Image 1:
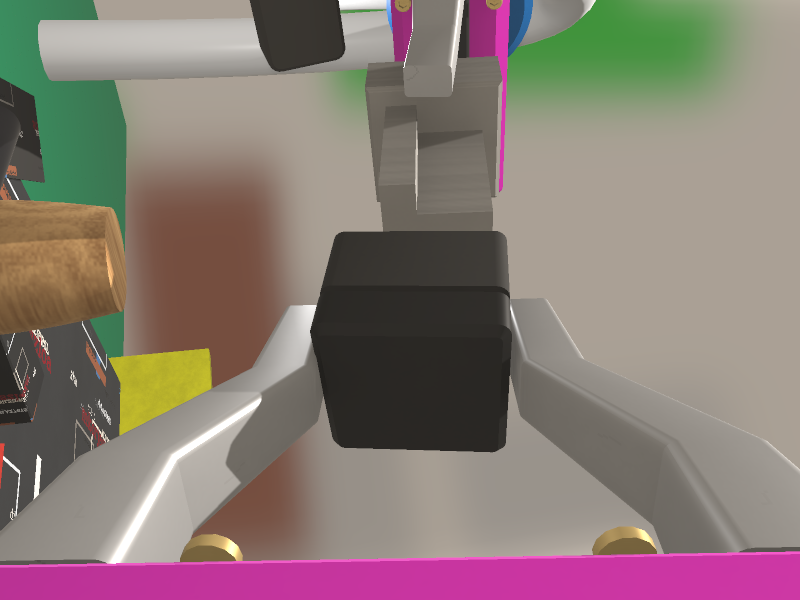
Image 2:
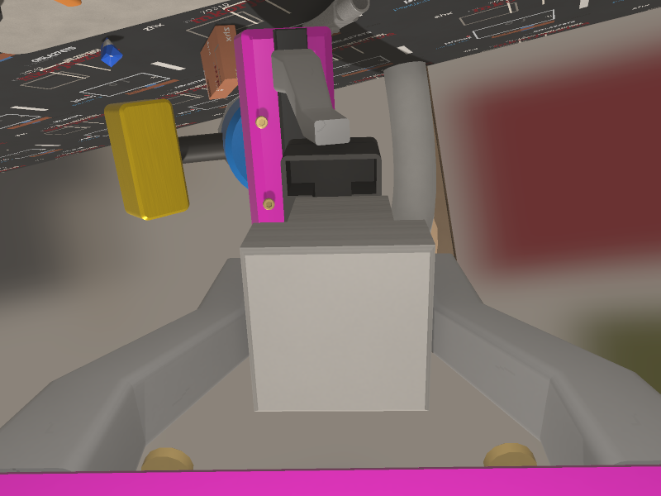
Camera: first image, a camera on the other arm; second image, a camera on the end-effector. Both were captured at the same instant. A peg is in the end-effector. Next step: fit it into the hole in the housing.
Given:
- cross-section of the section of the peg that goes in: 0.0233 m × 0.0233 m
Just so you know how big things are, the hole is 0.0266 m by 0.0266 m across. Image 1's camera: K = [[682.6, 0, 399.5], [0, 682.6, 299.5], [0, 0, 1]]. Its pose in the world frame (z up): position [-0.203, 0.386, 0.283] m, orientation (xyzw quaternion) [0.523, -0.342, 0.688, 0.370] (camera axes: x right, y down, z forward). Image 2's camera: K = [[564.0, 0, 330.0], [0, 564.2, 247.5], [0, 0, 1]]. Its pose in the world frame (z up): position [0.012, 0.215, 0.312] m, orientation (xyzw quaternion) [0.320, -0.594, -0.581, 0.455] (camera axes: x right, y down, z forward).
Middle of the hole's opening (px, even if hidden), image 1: (422,297)
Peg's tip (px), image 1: (437,230)
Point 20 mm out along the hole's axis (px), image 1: (428,232)
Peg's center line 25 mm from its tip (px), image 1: (436,168)
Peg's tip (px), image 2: (342,239)
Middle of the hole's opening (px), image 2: (332,203)
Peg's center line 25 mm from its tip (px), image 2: (341,277)
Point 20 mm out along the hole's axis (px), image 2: (330,227)
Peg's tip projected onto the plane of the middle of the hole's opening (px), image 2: (342,207)
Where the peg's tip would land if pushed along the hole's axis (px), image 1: (431,310)
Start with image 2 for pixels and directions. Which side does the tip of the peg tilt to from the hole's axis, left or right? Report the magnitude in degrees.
1 degree right
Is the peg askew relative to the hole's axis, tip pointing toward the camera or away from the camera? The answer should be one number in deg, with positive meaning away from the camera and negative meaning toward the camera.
3
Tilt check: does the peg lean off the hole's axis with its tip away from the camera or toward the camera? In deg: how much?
3 degrees away
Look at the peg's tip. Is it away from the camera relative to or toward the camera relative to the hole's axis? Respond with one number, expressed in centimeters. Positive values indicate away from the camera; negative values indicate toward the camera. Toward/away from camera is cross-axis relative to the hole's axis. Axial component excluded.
0.14
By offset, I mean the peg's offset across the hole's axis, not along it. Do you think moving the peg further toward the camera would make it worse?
No
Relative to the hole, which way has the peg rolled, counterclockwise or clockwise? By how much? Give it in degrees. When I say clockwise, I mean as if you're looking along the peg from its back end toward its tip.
0 degrees
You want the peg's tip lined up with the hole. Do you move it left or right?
Left
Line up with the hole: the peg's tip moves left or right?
Left
